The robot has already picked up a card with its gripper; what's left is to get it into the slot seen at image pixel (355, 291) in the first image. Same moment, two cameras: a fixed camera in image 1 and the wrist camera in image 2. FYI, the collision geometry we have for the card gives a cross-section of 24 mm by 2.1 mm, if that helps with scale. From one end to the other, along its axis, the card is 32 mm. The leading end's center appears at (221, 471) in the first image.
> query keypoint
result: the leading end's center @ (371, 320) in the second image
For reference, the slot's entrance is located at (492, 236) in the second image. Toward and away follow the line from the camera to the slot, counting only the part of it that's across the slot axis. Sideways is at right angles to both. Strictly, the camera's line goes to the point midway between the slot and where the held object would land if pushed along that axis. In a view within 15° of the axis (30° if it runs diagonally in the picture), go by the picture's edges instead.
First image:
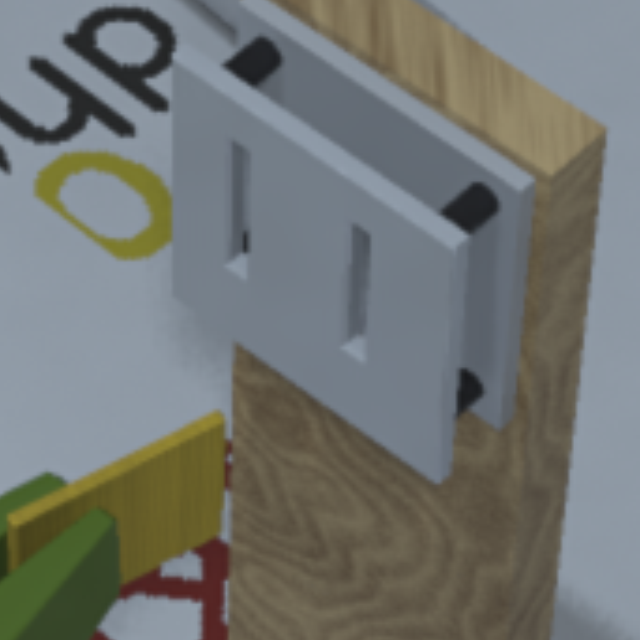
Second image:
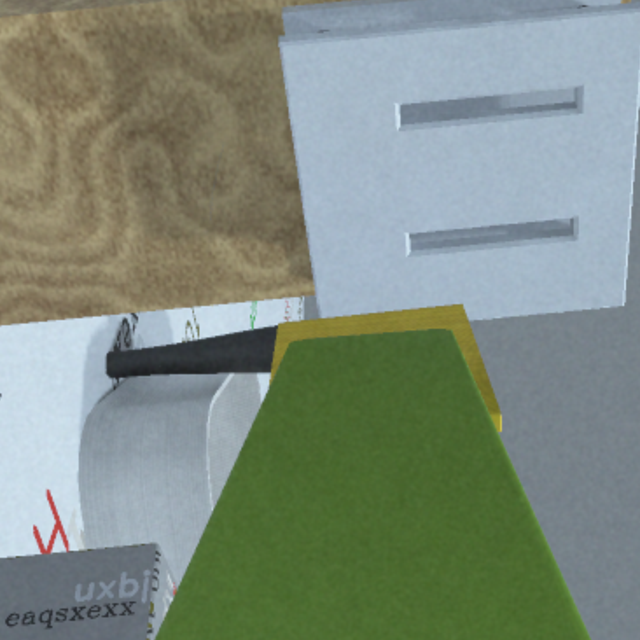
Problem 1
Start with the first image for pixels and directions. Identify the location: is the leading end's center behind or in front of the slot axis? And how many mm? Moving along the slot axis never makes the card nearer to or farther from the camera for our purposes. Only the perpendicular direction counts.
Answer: Behind, 18.1 mm
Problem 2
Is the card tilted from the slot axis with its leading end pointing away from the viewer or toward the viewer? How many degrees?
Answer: Toward, 6 deg
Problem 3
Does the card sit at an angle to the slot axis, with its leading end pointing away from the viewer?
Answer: No
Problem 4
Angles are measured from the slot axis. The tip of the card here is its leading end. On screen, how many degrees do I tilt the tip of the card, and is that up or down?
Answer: 13°, up
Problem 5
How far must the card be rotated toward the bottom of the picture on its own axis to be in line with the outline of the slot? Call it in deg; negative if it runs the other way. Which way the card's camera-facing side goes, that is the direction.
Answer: 0
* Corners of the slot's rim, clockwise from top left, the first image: (349, 223), (367, 235), (361, 358), (343, 346)
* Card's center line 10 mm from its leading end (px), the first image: (156, 504)
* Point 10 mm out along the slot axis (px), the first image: (303, 335)
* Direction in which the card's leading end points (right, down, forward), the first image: [0.83, -0.42, 0.37]
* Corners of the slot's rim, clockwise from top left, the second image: (409, 235), (574, 220), (574, 237), (410, 253)
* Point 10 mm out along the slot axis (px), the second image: (502, 271)
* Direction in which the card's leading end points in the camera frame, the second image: [-0.06, -0.35, 0.93]
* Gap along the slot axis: 22.5 mm
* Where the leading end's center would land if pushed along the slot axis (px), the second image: (365, 233)
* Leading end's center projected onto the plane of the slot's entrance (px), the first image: (336, 373)
